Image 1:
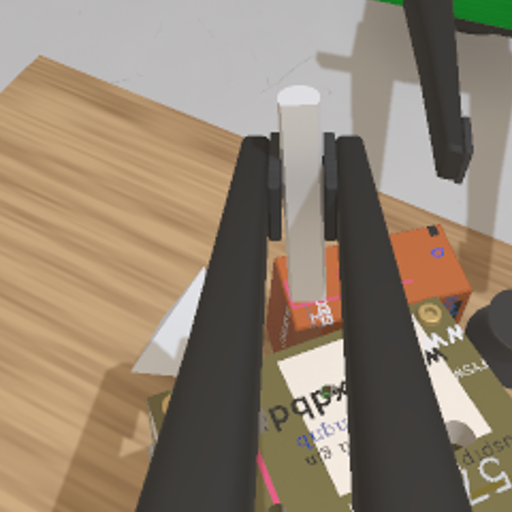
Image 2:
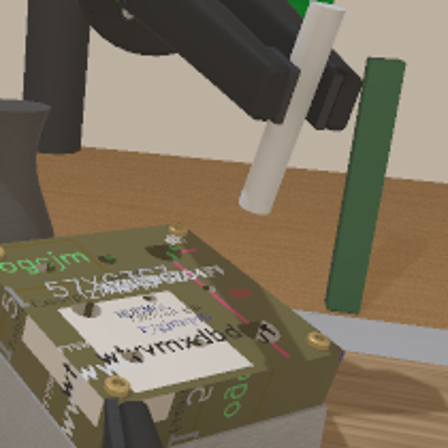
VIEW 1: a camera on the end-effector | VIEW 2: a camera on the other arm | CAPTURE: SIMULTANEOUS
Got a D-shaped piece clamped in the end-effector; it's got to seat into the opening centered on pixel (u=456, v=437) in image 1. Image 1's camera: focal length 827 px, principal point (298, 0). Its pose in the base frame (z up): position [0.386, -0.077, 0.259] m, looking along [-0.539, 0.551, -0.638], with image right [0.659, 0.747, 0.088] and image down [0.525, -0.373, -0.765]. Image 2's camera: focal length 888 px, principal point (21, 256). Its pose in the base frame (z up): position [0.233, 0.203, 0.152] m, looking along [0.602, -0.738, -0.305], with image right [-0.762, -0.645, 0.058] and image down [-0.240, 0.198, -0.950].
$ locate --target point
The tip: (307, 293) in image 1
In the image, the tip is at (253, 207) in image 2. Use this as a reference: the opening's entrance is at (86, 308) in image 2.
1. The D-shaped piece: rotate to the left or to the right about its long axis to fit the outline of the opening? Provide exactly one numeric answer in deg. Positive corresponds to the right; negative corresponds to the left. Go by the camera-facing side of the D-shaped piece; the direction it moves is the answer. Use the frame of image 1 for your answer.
23

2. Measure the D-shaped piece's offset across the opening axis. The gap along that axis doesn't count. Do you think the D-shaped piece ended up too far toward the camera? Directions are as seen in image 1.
No

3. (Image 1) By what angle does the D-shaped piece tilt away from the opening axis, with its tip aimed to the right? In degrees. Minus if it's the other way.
2

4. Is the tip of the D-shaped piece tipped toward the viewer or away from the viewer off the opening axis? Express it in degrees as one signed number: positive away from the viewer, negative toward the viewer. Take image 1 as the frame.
1

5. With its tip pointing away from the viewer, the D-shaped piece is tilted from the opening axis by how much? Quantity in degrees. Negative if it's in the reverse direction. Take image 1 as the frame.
1

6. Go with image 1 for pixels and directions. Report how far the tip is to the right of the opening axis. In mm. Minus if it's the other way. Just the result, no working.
-34.7

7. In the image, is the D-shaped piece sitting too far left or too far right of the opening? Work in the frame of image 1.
Left

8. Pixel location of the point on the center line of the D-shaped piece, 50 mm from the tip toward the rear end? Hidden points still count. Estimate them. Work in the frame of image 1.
(298, 101)

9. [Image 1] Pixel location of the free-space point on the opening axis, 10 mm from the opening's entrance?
(460, 409)

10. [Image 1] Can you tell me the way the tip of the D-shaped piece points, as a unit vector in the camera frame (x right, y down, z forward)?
[0.04, 0.88, 0.48]

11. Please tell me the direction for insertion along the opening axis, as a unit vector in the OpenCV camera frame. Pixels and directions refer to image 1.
[0.00, 0.89, 0.46]

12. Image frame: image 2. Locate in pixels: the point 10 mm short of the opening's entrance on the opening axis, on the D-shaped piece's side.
(93, 277)

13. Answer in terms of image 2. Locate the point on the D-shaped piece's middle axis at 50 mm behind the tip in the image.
(326, 9)

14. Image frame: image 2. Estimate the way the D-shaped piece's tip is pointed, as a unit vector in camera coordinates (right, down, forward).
[-0.21, 0.86, 0.46]

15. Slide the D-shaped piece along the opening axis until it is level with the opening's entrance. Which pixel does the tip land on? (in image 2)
(211, 332)

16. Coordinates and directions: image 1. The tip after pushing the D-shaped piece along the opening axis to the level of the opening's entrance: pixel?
(307, 411)
